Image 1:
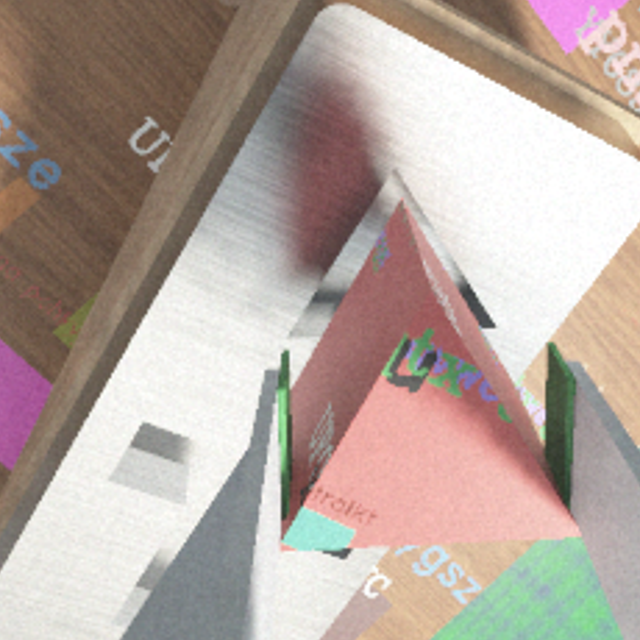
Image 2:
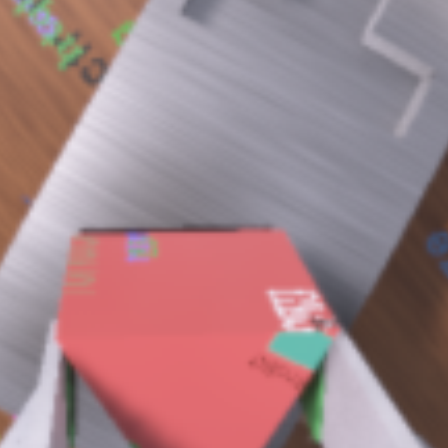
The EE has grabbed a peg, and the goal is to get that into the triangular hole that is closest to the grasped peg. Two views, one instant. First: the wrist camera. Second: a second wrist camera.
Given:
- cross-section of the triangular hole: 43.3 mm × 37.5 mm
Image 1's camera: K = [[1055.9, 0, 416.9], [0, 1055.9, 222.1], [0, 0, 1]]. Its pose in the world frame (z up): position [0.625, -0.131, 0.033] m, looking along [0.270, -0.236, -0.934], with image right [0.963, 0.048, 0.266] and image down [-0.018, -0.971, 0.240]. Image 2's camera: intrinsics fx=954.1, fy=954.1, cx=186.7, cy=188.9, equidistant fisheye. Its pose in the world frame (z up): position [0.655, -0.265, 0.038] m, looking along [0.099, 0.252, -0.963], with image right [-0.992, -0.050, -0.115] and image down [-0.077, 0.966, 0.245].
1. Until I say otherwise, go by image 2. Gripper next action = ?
Swing the peg's rear end 2° to the left and 15° toward the top of the picture, pivoting on its leading end. Then guide it straight in.
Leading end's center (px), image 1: (402, 328)
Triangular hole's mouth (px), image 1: (393, 281)
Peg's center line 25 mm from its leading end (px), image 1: (413, 381)
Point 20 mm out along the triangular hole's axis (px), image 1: (404, 340)
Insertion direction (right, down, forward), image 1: [-0.12, -0.49, 0.87]
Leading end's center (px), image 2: (178, 290)
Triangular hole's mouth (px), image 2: (177, 283)
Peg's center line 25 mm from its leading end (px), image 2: (186, 337)
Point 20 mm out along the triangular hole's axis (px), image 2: (179, 292)
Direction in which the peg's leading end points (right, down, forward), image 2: [-0.07, -0.24, 0.97]
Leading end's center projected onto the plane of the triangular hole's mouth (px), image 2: (177, 283)
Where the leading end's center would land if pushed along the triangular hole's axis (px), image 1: (393, 281)
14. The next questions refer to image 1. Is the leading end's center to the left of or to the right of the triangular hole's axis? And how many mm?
0.0 mm
